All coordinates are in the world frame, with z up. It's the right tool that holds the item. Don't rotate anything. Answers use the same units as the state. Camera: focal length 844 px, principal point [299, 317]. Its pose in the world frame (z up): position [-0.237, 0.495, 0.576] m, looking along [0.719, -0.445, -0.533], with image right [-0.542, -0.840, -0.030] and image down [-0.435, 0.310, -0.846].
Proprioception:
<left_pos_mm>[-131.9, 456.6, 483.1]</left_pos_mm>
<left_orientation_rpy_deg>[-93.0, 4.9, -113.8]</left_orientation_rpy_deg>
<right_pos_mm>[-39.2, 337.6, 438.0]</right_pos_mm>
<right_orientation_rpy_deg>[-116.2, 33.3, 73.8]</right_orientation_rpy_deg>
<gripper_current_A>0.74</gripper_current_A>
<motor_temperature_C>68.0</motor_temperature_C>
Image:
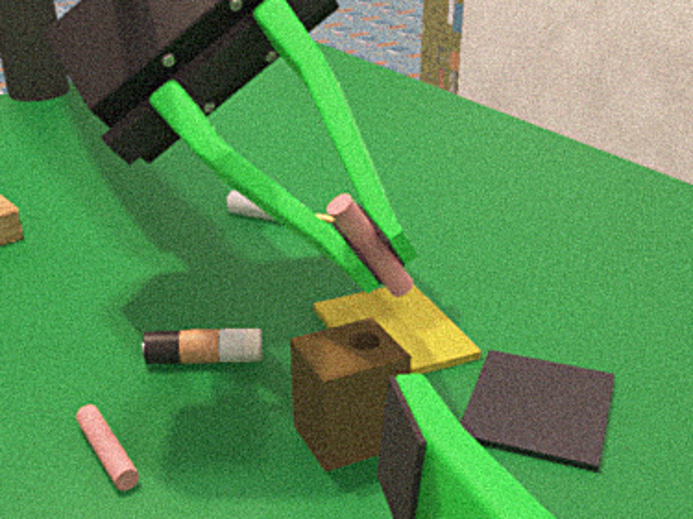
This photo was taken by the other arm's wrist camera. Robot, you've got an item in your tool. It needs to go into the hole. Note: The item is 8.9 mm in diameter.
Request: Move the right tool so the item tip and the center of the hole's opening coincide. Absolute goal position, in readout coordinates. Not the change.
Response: [-38.3, 353.3, 420.5]

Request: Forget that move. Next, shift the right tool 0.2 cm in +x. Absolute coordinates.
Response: [-37.2, 337.6, 438.0]
